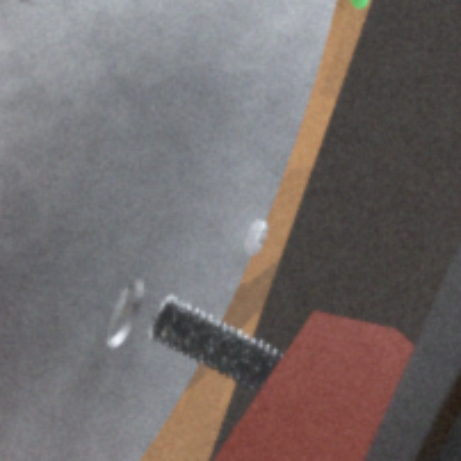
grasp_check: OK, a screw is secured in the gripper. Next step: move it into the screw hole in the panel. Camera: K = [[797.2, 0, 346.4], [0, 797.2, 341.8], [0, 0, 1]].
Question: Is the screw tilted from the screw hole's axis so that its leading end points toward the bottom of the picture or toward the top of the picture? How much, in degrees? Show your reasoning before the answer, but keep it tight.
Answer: Leading end at x=161, y=315
10 mm back along its center line: x=235, y=355
If it were straight, that would be at x=238, y=347
The difference has a component of 7.9 px toward the bottom of the picture
At about 8.46 px/mm, that's 7.9 / 8.46 = 0.9 mm
Its rear end leans asin(0.9 / 10) = 5° that way, so its leading end points toward the top of the picture
Answer: up, 5 degrees

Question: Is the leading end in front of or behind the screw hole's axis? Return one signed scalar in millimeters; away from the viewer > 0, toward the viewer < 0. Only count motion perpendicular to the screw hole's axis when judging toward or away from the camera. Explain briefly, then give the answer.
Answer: Leading end at x=161, y=315, screw hole at x=126, y=313
Gap along the axis ≈ 3.6 mm
Pushed straight in, it lands at x=133, y=304
Its miss has a component of 3.7 px away from the viewer
Scale that way ≈ 2.62 px/mm
Offset = 3.7 / 2.62 = 1.4 mm
Answer: +1.4

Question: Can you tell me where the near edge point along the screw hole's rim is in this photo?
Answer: x=116, y=309

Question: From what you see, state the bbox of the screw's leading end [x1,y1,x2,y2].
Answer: [148, 294, 173, 337]

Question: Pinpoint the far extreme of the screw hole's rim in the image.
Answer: x=134, y=316

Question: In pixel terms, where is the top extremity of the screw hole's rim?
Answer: x=138, y=284

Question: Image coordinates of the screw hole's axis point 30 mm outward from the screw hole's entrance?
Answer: x=362, y=411

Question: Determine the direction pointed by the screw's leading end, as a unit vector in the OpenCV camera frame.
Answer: [-0.88, -0.47, 0.03]
